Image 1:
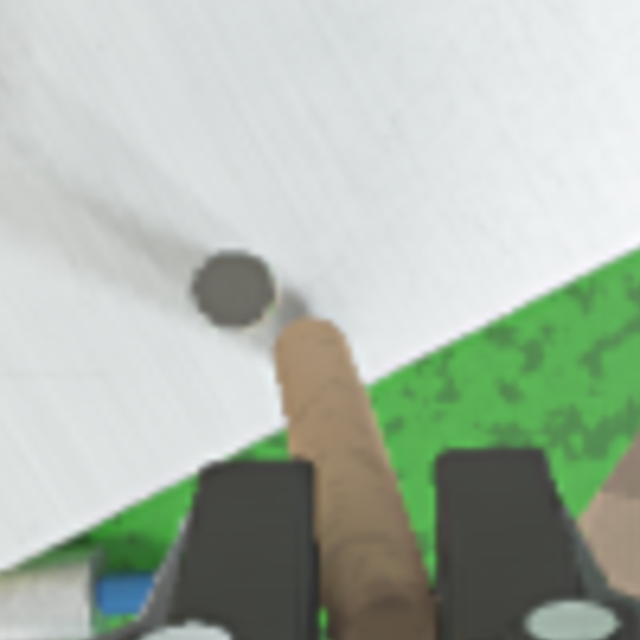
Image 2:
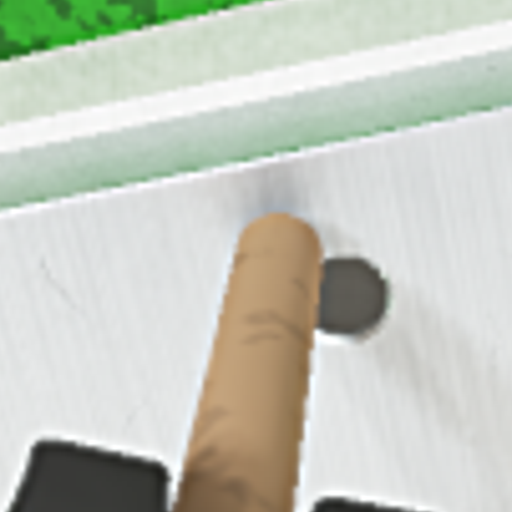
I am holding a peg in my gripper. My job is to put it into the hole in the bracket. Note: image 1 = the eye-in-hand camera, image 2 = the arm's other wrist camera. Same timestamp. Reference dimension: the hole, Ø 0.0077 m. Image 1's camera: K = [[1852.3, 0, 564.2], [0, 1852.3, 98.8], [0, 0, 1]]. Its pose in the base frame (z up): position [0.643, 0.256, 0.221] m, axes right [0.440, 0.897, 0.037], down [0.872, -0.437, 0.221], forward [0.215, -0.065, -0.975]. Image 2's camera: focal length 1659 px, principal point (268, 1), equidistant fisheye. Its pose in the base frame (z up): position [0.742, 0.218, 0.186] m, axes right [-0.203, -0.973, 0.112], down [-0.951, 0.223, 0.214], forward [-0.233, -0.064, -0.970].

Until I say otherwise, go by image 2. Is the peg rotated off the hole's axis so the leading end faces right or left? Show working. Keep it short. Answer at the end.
Leading end at (280, 250)
30 mm back along its center line: (250, 416)
If it were straight, that would be at (296, 418)
The difference has a component of 45.5 px left
At about 15.03 px/mm, that's 45.5 / 15.03 = 3.0 mm
Its rear end leans asin(3.0 / 30) = 6° that way, so its leading end points right
=> right
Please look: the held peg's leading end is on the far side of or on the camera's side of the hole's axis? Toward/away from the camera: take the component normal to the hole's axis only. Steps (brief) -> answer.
Image 2: leading end at (280, 250), hole at (344, 300)
Image 1: leading end at (311, 352), hole at (232, 292)
Let g be the gap along the axis, d the offset away from image 2's camera, and s the offset to the right in image 2
s ≈ -4.9 mm
In image 2 it looks -5.1 mm out along the axis: 0.41 g + 0.91 d + 0.04 s = -5.1
In image 1 it looks 4.0 mm out along the axis: 0.29 g - 0.77 d + 0.57 s = 4.0
Solving: g = 4.2 mm, d = -7.3 mm
=> camera's side
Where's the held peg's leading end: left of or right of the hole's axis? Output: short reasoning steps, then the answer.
Leading end at (280, 250), hole at (344, 300)
Gap along the axis ≈ 4.1 mm
Pushed straight in, it lands at (278, 232)
Its miss has a component of 56.2 px left
Scale that way ≈ 11.59 px/mm
Offset = 56.2 / 11.59 = 4.8 mm
=> left
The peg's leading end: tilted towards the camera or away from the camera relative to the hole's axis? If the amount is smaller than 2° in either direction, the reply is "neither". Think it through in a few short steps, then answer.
If it were straight, the peg would be seen about 22° from end-on
It's seen about 22° from end-on
Its rear end leans 22 - 22 = 0°
=> neither
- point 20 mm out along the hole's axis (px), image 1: (217, 360)
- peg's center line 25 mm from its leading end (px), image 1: (335, 443)
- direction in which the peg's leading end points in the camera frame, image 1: [-0.21, -0.16, 0.96]
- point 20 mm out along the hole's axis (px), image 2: (364, 405)
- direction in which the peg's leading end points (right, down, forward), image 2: [0.07, -0.23, 0.97]
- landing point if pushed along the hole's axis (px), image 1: (311, 338)
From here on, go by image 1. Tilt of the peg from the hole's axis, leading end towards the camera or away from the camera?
away
